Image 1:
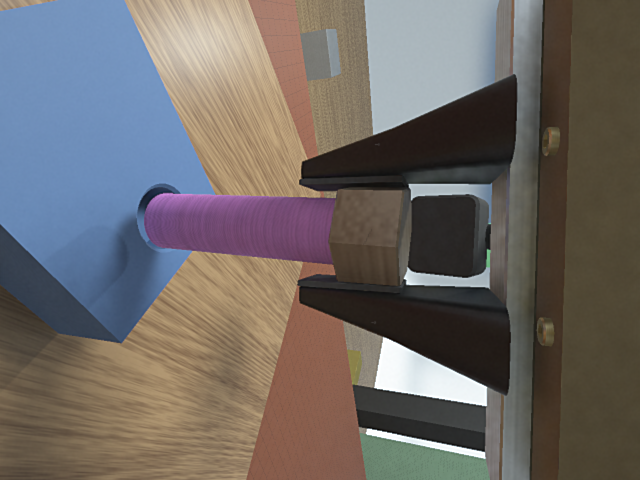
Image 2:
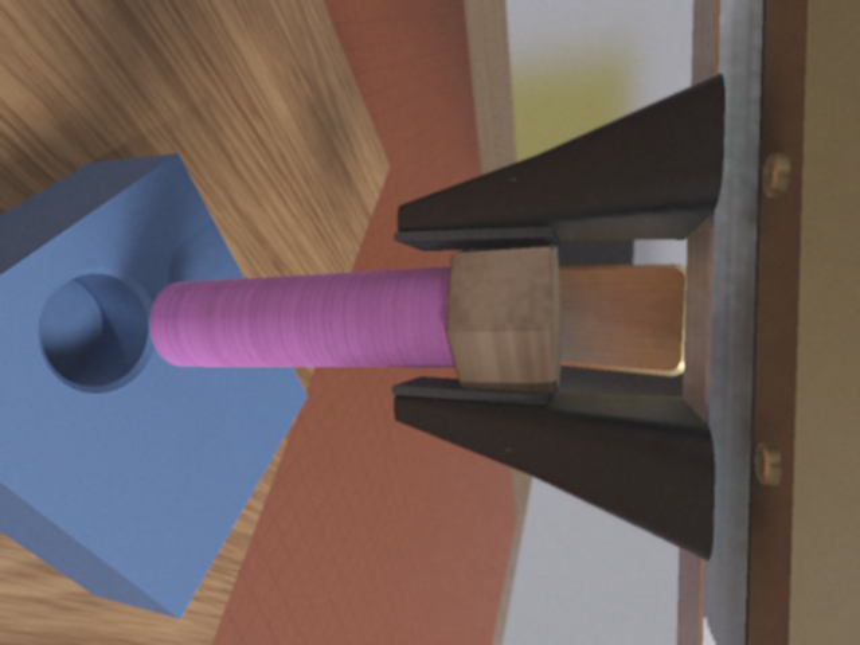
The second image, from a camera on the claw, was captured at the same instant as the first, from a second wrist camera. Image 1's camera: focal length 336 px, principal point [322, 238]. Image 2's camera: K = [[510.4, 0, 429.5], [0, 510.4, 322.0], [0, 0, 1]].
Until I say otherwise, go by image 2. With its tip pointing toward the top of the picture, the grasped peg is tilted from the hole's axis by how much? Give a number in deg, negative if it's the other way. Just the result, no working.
-3

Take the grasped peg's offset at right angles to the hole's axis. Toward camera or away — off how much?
10.3 mm away from the camera.

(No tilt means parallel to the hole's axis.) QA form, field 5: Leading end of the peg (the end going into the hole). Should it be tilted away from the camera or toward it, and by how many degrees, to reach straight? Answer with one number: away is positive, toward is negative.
2°

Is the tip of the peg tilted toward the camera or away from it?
toward
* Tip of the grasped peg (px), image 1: [167, 220]
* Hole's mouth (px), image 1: [165, 218]
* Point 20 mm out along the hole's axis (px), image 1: [210, 218]
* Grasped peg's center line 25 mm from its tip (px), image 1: [229, 224]
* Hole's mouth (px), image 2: [104, 330]
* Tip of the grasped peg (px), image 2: [184, 324]
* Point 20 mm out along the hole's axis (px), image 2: [180, 333]
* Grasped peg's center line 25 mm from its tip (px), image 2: [284, 321]
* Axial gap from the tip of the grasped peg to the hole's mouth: 10.5 mm
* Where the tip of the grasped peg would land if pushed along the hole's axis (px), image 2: [147, 323]
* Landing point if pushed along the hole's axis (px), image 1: [142, 220]
